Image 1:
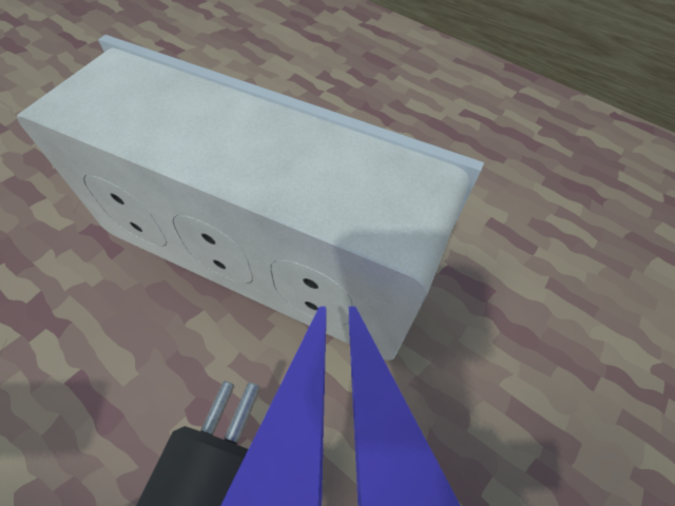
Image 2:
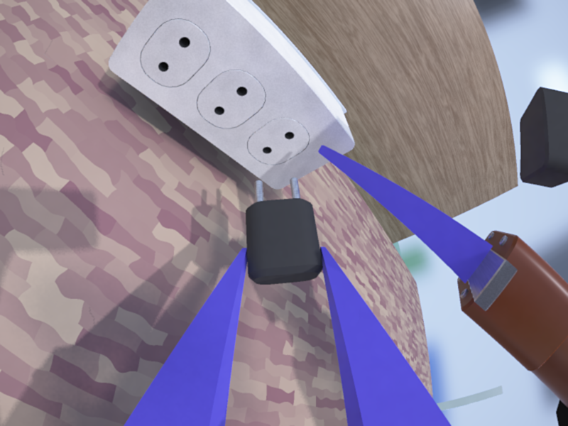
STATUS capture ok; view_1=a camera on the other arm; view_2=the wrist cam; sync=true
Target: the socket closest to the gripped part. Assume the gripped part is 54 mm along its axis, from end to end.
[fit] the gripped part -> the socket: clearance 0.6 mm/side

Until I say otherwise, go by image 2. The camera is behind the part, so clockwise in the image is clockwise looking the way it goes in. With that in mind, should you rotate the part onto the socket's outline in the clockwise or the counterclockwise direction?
Rotate it in the counterclockwise direction.
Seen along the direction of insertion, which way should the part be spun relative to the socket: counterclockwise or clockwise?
It should be spun counterclockwise.
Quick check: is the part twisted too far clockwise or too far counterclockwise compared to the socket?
clockwise
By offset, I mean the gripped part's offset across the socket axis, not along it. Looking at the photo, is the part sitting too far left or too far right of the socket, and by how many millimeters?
Too far left, 1.9 mm
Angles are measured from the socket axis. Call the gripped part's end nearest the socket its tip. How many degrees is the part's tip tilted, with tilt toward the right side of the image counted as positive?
-3°
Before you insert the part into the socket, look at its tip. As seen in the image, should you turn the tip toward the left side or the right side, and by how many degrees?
The right side, 3 degrees
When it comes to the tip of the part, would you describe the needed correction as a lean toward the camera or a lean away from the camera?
Away
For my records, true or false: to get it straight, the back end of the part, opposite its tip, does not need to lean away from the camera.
True
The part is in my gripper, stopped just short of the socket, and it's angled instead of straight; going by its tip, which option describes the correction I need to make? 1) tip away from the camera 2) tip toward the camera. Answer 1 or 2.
1
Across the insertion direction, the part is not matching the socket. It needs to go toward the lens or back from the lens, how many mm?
Back from the lens, 5.6 mm.
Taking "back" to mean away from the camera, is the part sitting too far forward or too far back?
too far forward
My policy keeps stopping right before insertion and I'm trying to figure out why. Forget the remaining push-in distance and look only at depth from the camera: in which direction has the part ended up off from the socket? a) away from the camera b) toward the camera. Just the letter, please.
b
